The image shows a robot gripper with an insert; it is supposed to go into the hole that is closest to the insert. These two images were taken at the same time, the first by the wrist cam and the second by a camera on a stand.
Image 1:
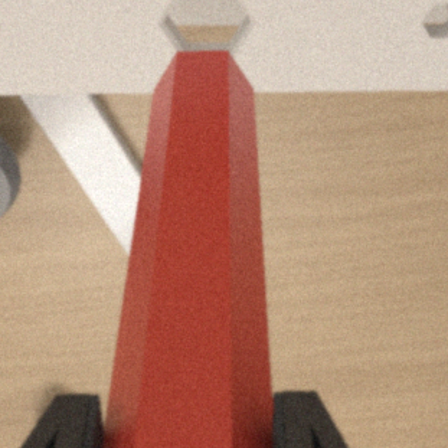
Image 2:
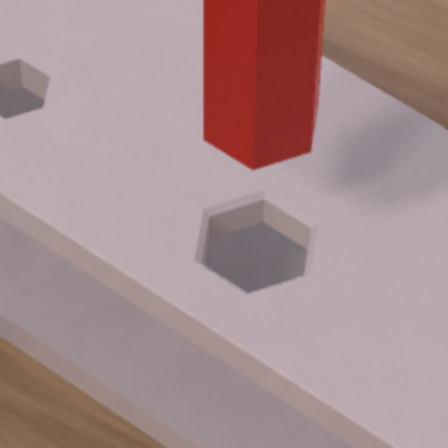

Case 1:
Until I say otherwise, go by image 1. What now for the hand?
It's lined up and straight, so slide it straight in.
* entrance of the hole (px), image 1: x=207, y=23
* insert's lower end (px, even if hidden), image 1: x=203, y=86
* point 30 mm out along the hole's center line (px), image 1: x=203, y=99
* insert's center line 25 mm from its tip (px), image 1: x=200, y=172
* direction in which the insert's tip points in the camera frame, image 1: [-0.01, -0.51, 0.86]
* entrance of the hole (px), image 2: x=256, y=241
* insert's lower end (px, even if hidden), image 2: x=261, y=125
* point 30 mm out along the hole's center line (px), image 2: x=262, y=106
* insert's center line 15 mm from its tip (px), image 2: x=263, y=51
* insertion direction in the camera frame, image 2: [0.00, 0.49, 0.87]
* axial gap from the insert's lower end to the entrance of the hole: 0.026 m
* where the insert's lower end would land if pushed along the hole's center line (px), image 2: x=256, y=240
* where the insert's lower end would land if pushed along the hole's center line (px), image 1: x=206, y=22
